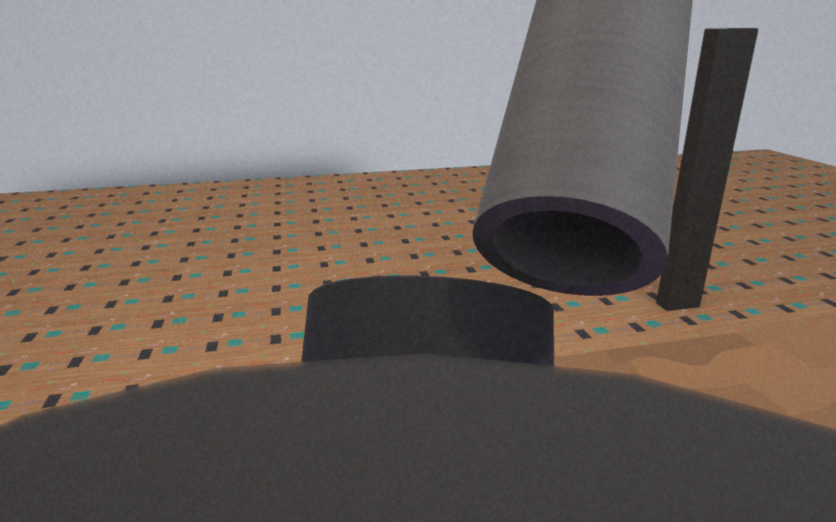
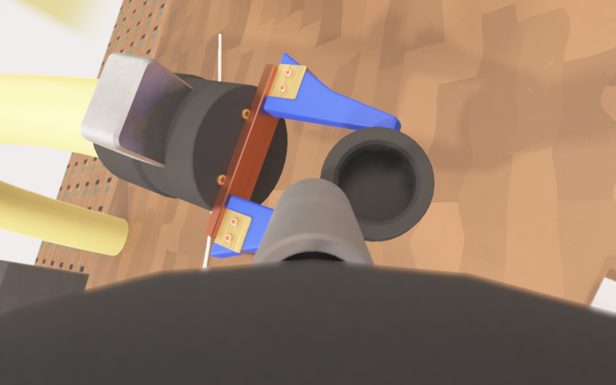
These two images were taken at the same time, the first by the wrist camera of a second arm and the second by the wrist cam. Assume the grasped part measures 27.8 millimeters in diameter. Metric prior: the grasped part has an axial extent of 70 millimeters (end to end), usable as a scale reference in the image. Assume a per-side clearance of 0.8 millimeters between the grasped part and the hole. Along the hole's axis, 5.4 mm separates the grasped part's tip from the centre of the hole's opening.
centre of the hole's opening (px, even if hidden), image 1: [430, 305]
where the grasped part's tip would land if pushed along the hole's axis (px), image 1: [565, 287]
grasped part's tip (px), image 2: [313, 216]
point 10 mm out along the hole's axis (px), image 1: [432, 251]
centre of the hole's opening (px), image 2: [376, 182]
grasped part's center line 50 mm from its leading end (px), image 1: [608, 20]
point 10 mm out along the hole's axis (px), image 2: [378, 179]

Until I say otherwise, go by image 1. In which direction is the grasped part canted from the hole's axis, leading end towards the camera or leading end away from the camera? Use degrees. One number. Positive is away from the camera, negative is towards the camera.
-11

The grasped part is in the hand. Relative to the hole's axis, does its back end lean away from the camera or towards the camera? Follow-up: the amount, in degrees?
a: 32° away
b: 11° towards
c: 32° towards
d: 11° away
d
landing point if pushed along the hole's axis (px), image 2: [314, 216]
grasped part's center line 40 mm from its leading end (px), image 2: [313, 252]
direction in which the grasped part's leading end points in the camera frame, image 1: [-0.27, 0.86, -0.43]

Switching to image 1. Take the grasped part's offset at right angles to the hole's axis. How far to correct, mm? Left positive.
21.2 mm

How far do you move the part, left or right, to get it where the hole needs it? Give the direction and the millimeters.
21.2 mm left
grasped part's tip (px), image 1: [564, 252]

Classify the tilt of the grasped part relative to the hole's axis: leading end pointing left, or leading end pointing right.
left

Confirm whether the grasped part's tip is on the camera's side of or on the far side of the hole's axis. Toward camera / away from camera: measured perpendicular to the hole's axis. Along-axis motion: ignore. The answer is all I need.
camera's side

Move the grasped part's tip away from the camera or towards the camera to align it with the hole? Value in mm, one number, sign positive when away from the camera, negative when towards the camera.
+15.3
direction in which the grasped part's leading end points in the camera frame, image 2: [0.01, -0.19, 0.98]
